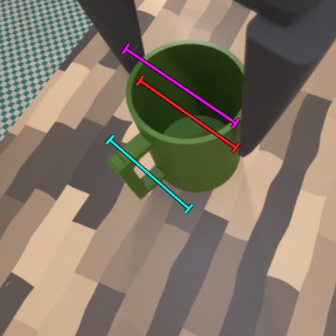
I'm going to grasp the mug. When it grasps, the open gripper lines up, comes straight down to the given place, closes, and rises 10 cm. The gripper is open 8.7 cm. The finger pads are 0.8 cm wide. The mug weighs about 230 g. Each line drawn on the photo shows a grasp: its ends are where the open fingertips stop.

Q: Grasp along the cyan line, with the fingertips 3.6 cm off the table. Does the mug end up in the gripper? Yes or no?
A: Yes
